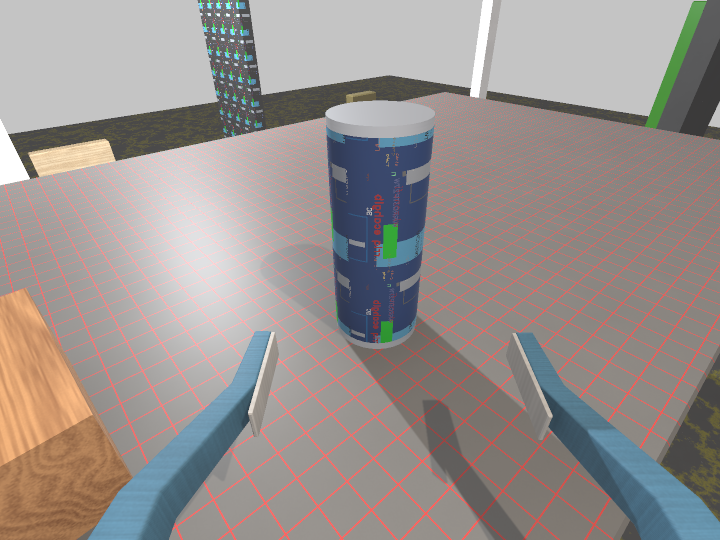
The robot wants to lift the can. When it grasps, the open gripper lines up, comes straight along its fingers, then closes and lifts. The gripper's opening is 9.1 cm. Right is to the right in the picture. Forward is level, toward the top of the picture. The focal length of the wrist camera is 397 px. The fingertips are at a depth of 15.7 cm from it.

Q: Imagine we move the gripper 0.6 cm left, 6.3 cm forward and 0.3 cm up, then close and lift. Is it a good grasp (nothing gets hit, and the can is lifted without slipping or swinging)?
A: No.

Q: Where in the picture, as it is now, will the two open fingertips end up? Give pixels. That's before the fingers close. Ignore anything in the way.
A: (286, 252) and (460, 253)

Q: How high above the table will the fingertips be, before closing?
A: 7.0 cm
